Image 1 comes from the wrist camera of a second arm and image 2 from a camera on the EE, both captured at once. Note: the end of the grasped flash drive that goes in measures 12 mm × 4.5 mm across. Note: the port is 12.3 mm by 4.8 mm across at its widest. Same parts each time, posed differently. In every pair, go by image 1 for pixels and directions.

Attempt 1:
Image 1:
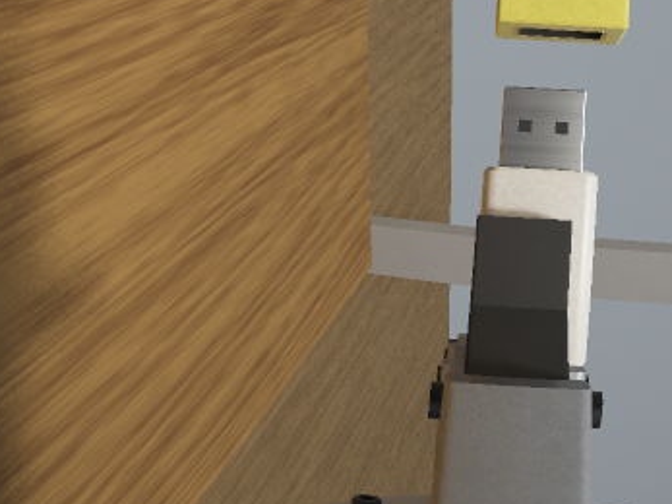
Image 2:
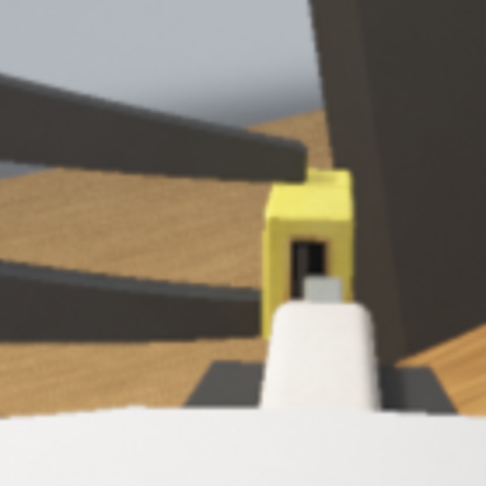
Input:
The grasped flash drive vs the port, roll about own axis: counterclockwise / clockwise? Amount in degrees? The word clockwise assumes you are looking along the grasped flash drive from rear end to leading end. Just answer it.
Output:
0°
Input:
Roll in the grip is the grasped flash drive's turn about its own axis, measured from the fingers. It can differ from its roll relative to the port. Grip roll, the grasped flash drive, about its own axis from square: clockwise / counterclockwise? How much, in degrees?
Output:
0°
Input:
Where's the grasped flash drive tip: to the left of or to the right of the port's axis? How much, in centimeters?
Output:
0.18 cm left
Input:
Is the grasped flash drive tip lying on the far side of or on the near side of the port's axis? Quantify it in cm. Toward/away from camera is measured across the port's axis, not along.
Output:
0.19 cm to the far side

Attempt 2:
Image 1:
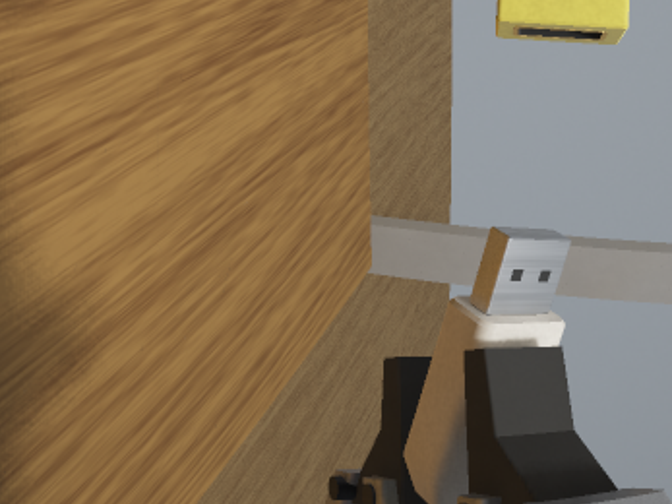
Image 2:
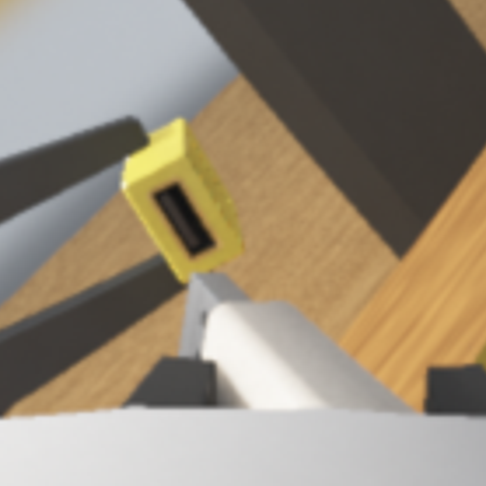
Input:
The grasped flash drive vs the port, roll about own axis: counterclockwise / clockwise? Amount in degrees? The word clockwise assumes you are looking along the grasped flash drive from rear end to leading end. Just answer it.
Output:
39° clockwise
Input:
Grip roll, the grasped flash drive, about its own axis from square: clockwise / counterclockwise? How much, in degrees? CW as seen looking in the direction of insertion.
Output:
11° clockwise
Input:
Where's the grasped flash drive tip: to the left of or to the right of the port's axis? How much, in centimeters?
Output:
0.23 cm left
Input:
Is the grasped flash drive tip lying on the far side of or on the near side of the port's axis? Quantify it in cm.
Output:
0.00 cm

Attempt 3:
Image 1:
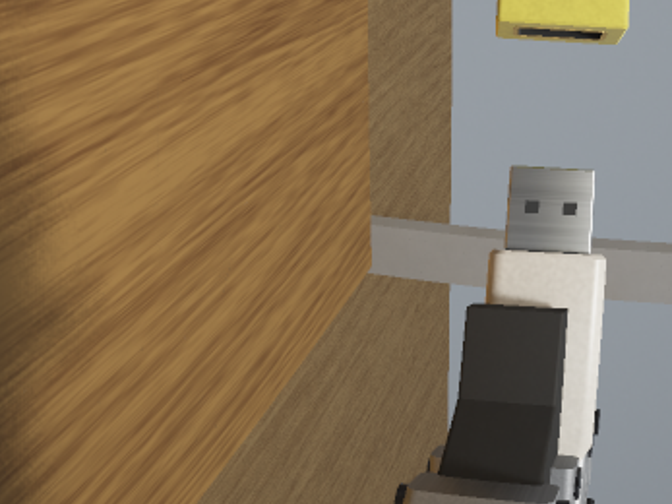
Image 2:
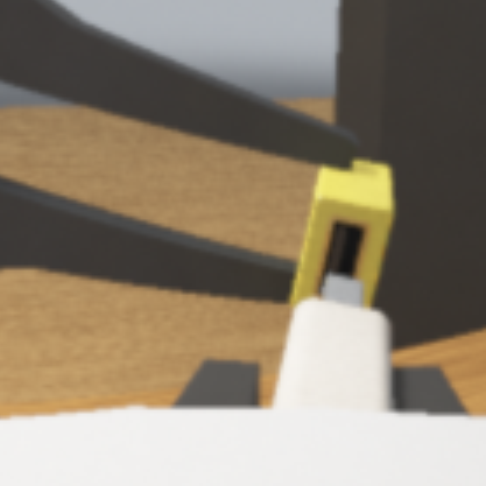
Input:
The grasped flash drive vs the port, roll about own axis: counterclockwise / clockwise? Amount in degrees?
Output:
0°
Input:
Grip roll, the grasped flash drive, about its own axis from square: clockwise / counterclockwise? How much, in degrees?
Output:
10° clockwise
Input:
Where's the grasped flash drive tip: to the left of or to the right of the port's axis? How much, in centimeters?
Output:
0.00 cm
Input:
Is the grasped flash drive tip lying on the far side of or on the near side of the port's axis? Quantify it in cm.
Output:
0.01 cm to the near side
